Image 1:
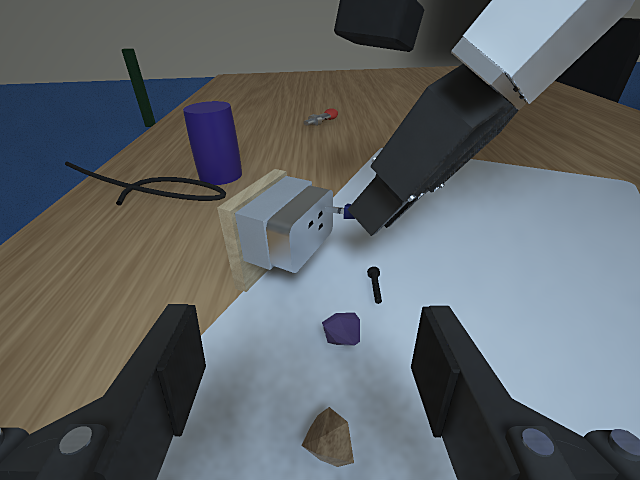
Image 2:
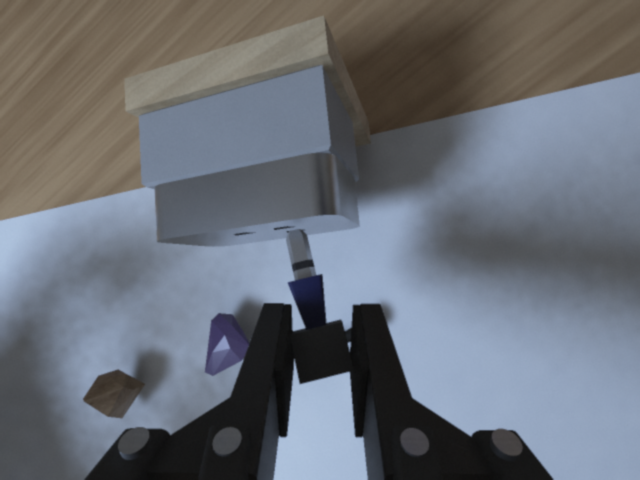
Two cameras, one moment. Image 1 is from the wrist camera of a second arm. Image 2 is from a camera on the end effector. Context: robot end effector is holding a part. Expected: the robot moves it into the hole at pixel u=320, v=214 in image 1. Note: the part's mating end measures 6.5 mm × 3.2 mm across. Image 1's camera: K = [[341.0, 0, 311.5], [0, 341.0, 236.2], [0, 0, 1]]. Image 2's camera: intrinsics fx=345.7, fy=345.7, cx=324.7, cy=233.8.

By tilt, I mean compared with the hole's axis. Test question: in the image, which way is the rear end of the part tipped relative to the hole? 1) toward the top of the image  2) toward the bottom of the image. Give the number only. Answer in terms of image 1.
1

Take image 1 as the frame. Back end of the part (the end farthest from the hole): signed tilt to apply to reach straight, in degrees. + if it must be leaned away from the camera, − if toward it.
-6°

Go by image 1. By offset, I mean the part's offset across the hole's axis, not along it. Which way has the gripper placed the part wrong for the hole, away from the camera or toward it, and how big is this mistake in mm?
Away from the camera, 2 mm.

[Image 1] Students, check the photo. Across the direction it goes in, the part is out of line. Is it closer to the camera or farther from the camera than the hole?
Farther

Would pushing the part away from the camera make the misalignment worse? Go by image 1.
Yes

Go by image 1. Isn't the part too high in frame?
Yes

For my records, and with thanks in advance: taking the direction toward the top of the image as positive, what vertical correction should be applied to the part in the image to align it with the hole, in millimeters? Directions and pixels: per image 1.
-5 mm

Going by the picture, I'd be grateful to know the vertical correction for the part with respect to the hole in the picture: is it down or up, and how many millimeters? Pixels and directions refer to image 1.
Down, 5 mm
